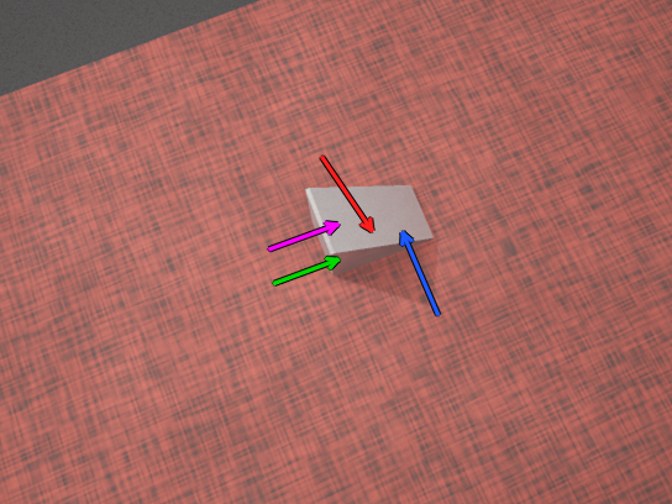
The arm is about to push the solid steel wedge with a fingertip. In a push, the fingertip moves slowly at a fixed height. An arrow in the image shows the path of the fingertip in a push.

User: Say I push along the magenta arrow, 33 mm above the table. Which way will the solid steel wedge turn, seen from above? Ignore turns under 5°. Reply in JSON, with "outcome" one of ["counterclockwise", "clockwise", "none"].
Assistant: {"outcome": "none"}
